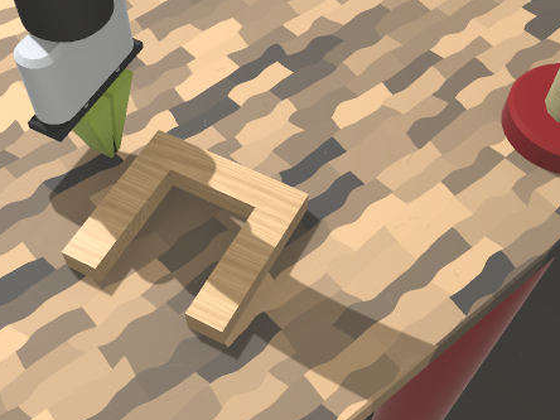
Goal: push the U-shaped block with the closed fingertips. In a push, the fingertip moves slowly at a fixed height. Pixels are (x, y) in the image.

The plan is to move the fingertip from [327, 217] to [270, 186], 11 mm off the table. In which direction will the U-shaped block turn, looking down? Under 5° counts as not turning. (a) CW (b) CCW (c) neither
b
